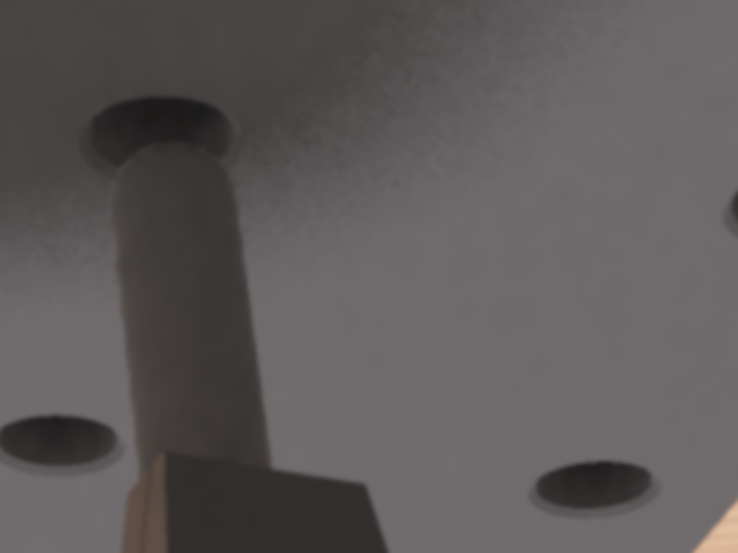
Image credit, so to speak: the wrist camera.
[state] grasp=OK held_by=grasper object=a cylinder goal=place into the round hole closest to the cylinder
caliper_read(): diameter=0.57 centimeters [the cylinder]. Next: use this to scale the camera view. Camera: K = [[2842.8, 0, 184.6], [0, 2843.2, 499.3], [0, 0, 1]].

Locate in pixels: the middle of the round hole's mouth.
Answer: [161, 142]

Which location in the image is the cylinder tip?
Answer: [167, 154]

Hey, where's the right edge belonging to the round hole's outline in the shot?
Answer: [234, 142]

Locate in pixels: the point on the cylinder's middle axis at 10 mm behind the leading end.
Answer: [189, 343]

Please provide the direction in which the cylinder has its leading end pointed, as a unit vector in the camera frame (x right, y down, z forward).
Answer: [-0.10, -0.87, 0.48]

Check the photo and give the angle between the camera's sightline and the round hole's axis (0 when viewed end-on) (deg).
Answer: 57°

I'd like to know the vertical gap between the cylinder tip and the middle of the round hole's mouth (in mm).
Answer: 1.1 mm

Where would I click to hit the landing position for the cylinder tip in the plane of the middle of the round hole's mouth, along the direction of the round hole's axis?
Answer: [167, 133]

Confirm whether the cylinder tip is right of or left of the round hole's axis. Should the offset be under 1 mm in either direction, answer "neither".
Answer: neither

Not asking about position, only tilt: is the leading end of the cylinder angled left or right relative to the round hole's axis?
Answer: Left

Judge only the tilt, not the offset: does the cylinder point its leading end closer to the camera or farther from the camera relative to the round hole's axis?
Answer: Farther

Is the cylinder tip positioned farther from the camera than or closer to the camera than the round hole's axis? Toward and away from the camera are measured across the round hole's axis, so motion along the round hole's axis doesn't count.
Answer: Closer

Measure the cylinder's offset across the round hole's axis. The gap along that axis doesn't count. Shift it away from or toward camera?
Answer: Away
